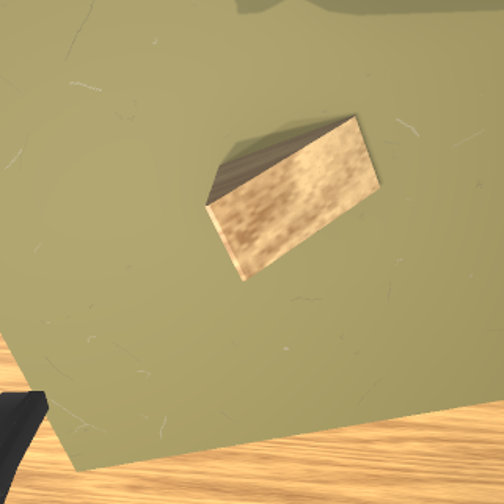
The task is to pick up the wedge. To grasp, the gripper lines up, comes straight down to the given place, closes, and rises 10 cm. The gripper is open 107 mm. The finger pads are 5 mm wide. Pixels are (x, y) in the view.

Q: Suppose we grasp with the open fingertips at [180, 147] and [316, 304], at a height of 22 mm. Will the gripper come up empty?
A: No
